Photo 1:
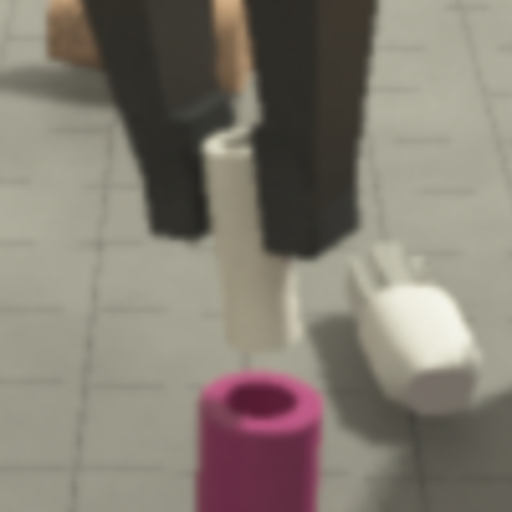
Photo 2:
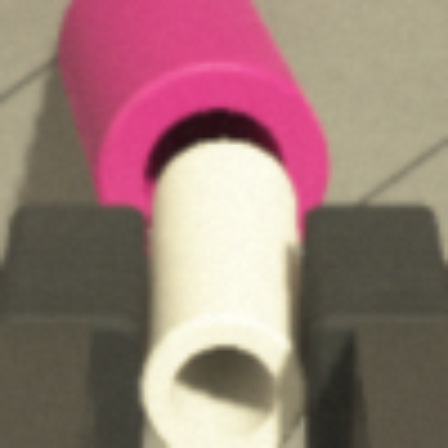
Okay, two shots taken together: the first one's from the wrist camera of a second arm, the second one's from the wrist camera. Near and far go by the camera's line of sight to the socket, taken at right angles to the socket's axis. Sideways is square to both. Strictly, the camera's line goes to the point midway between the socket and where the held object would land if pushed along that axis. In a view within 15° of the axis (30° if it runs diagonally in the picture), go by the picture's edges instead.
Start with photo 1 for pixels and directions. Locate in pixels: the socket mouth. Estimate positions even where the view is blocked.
x=260, y=400

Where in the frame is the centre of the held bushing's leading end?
x=262, y=337

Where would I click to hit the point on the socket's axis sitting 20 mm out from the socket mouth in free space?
x=267, y=251

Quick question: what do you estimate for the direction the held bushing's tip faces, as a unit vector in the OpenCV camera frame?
[0.13, 0.91, 0.38]

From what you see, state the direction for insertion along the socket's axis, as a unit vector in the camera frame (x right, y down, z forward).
[-0.01, 0.89, 0.46]

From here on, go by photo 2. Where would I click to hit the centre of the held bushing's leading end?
x=224, y=208

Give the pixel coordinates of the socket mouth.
x=214, y=175

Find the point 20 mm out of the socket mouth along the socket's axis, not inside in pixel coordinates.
x=266, y=299

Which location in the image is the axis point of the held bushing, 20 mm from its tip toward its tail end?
x=224, y=352

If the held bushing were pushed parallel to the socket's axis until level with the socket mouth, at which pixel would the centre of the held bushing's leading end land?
x=204, y=163

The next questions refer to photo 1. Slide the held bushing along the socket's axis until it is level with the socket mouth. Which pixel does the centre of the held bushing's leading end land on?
x=260, y=395

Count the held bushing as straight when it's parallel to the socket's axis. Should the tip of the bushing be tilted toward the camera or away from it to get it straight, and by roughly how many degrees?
Away from the camera, 4°

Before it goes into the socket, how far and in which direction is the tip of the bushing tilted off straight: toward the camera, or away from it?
4° toward the camera

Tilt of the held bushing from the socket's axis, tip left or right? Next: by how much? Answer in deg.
Right, 8 degrees

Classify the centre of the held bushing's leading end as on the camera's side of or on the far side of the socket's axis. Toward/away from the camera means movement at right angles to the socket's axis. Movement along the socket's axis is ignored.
Far side

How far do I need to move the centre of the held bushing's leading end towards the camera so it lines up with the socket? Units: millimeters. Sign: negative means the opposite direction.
1.1
